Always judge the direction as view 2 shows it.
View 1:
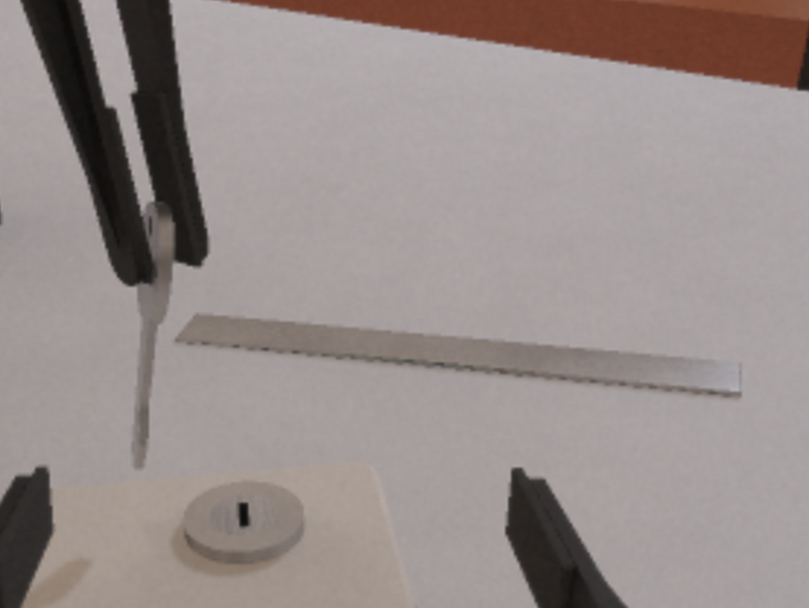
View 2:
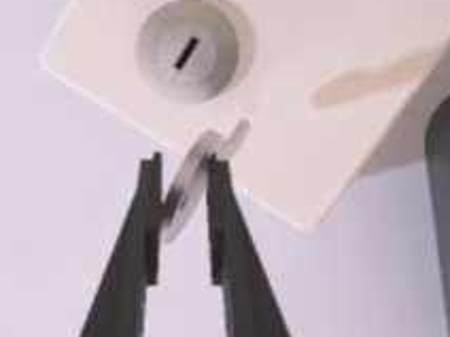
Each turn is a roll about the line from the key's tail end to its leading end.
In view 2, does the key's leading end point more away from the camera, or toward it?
away
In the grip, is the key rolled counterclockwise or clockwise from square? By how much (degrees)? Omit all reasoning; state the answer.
clockwise, 20 degrees
